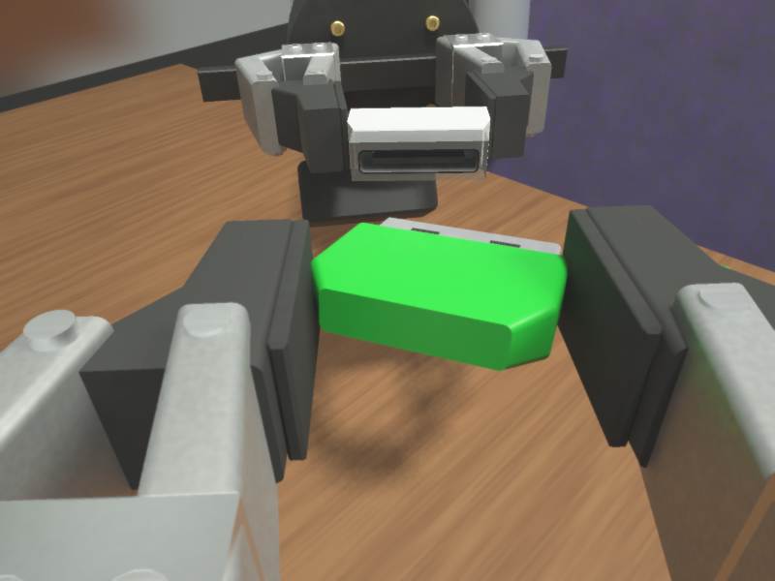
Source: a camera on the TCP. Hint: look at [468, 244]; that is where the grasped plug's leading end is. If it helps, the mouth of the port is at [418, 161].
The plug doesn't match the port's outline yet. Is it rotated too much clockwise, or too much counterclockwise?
It's rotated too much clockwise.

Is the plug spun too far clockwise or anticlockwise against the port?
clockwise

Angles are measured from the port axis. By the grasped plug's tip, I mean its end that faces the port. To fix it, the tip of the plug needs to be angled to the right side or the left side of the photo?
It needs to be angled to the left side.

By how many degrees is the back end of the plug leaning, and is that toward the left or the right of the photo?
17°, toward the left.

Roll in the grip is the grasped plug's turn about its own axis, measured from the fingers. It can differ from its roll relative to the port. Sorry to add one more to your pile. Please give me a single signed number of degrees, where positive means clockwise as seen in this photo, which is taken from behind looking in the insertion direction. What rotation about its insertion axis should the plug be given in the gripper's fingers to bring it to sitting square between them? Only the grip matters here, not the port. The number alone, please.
-4

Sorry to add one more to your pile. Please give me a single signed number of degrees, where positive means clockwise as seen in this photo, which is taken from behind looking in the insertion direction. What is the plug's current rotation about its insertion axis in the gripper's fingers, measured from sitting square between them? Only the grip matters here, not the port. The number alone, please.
4

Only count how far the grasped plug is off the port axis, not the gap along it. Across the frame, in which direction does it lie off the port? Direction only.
right

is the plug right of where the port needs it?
yes

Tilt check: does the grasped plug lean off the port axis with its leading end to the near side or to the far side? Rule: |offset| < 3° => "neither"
far side

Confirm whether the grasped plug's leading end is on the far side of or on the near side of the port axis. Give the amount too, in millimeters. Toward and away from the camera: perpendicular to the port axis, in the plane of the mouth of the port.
8.0 mm to the near side

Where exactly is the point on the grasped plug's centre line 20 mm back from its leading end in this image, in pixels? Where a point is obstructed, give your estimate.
[434, 293]

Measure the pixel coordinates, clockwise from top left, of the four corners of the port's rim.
[359, 151], [478, 150], [476, 171], [360, 172]

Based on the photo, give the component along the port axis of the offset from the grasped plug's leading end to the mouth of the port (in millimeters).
56.2

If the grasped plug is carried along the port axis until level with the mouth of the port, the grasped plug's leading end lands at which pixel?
[451, 127]
